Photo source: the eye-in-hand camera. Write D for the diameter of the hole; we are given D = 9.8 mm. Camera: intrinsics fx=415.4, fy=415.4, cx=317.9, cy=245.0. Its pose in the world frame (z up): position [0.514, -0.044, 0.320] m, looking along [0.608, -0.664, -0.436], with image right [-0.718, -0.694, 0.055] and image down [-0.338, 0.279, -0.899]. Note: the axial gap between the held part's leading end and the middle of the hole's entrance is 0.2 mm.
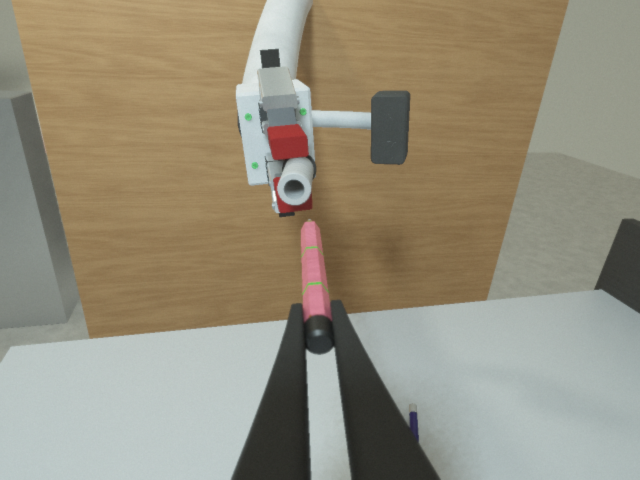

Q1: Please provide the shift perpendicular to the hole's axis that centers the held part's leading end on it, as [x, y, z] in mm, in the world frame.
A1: [5.8, 5.2, 14.7]
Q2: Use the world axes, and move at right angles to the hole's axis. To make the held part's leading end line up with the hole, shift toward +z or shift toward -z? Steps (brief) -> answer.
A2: Move to the right ≈ -9.6 mm, along [-0.73, -0.67, -0.13]
Move away from the viewer ≈ -13.6 mm, along [0.09, 0.09, -0.99]
z: -9.6 × -0.13 + -13.6 × -0.99 = 14.7 mm
=> +z
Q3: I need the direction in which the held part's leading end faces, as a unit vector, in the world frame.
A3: [0.73, -0.68, -0.02]
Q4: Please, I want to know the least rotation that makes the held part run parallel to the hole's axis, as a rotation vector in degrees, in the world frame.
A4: [0, 0, -4]
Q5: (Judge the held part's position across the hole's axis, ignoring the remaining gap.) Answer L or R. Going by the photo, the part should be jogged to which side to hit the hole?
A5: L
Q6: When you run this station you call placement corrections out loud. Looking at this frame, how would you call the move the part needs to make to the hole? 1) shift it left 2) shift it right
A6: 1
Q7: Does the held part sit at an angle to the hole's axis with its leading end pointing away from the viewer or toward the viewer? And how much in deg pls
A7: Away, 1°
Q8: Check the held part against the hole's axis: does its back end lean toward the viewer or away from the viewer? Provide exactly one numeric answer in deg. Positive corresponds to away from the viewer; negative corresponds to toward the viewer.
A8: -1
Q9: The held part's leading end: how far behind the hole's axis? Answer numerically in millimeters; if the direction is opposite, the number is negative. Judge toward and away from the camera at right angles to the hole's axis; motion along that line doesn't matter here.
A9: +13.6
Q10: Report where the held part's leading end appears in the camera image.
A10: (309, 220)
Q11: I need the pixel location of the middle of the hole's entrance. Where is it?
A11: (294, 189)
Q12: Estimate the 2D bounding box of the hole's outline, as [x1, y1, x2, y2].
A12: [283, 179, 304, 199]
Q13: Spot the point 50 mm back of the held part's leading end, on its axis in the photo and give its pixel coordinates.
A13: (313, 269)
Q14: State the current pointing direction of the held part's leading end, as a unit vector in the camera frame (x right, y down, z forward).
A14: [-0.05, -0.42, 0.91]
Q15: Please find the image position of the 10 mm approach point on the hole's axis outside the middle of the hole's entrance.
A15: (292, 196)
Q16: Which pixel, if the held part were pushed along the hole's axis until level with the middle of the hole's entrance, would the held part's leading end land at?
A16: (309, 219)
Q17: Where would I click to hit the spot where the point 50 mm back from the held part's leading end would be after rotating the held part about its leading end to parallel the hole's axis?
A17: (303, 270)
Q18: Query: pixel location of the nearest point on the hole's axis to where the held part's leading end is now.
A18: (294, 189)
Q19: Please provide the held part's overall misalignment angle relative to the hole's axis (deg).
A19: 4°
